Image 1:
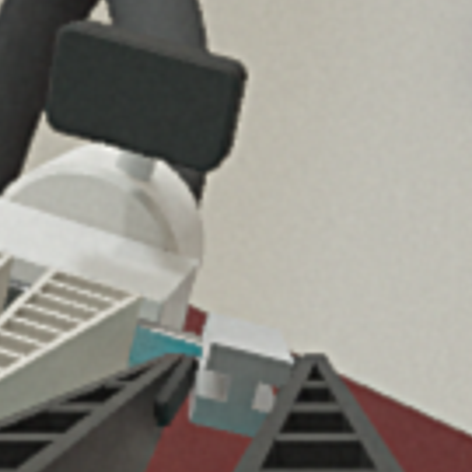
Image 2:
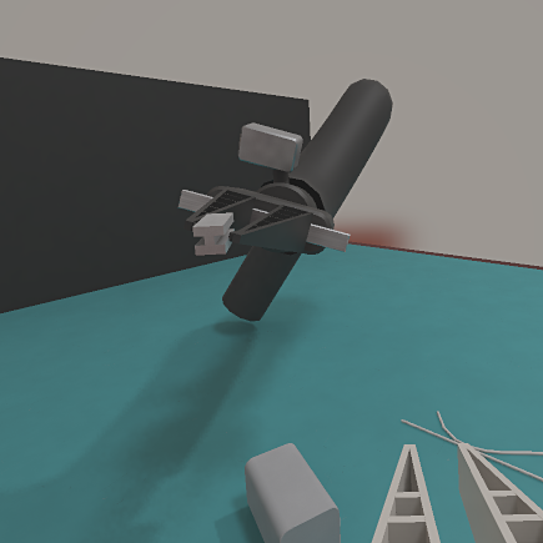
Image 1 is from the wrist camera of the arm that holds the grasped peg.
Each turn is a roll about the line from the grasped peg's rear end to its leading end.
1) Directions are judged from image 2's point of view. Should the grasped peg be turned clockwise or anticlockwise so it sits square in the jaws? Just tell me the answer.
clockwise

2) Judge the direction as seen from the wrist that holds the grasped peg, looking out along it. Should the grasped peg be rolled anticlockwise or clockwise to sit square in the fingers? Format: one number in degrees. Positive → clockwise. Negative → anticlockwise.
-16

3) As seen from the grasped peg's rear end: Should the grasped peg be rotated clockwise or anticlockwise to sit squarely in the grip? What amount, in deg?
16 deg anticlockwise

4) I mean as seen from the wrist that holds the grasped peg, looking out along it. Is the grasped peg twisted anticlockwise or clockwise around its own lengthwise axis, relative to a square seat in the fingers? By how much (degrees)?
16 deg clockwise
